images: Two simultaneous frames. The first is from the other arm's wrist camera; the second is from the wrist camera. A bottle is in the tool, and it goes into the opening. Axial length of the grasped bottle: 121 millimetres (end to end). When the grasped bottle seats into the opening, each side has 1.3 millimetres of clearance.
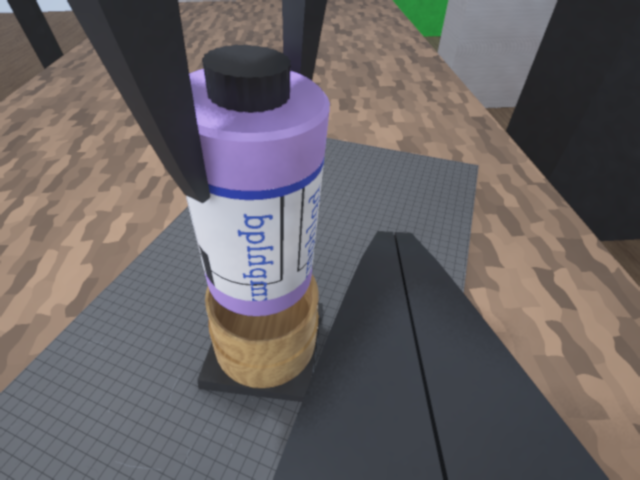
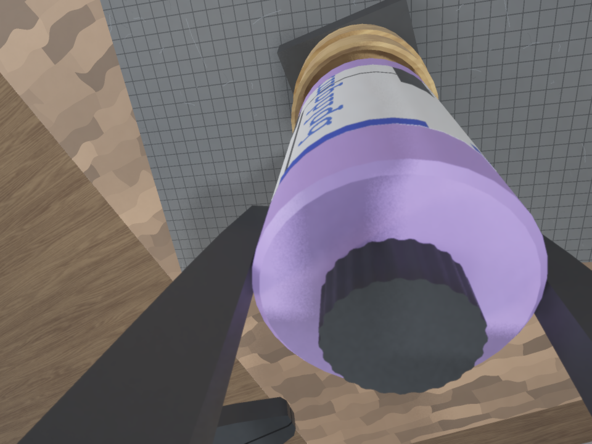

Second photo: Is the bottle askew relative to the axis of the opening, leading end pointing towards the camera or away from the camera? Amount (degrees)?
0°
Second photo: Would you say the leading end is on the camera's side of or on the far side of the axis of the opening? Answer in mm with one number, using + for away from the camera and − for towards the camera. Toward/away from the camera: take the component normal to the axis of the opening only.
-1.1
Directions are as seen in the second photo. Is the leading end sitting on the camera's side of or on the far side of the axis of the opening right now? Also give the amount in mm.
1.1 mm to the camera's side
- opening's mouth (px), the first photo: (263, 292)
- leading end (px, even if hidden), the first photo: (260, 273)
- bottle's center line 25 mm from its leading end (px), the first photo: (258, 245)
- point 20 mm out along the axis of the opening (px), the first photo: (261, 273)
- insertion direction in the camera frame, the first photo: [-0.08, 0.69, 0.72]
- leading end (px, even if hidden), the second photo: (366, 130)
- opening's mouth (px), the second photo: (363, 120)
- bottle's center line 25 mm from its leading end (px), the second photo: (369, 151)
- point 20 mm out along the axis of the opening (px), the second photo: (365, 133)
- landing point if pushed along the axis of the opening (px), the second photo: (363, 118)
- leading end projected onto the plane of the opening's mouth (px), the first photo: (261, 291)
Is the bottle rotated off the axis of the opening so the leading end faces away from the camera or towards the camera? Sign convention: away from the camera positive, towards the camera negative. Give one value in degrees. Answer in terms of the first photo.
0
